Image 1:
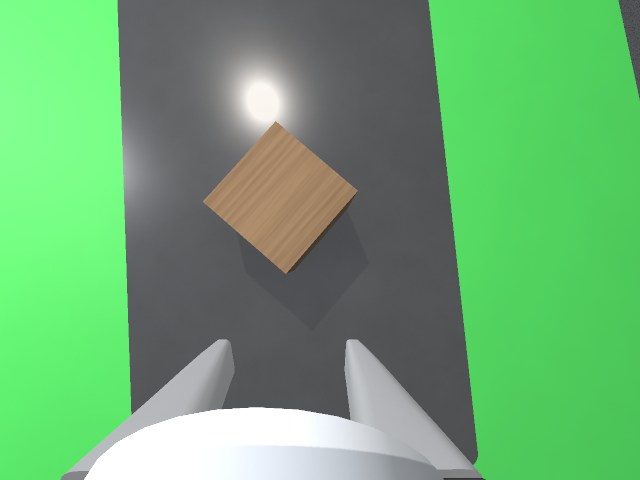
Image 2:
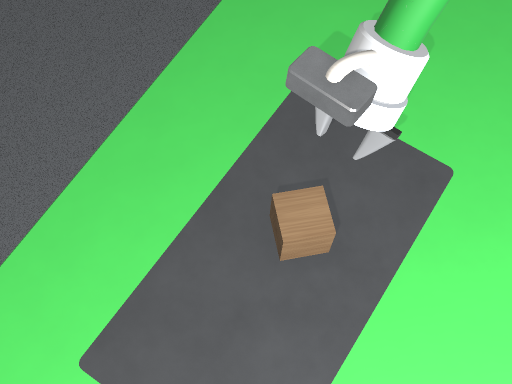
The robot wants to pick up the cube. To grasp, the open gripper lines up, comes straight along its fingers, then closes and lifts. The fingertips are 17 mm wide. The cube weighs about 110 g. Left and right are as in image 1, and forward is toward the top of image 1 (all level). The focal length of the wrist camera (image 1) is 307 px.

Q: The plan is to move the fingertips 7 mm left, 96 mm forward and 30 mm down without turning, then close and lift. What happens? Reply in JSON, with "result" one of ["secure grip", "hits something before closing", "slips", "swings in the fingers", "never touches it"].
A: {"result": "never touches it"}

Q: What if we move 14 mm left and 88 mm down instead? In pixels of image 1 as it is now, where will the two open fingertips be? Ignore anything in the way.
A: (248, 314) and (311, 314)

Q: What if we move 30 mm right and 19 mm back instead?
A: (314, 409) and (427, 408)
